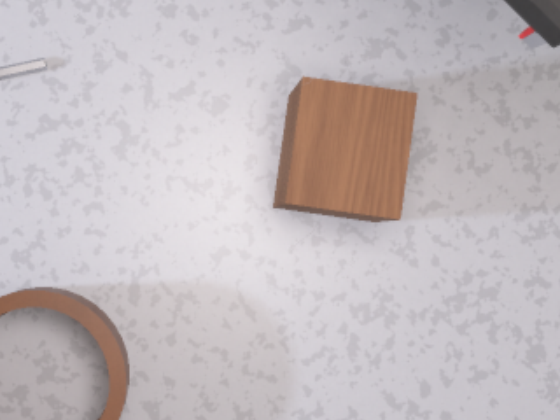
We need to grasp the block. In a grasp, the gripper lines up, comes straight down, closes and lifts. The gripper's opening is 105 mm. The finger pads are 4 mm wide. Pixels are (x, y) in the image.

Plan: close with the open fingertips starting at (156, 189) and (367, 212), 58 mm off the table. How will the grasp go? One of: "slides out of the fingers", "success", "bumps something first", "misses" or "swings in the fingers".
bumps something first
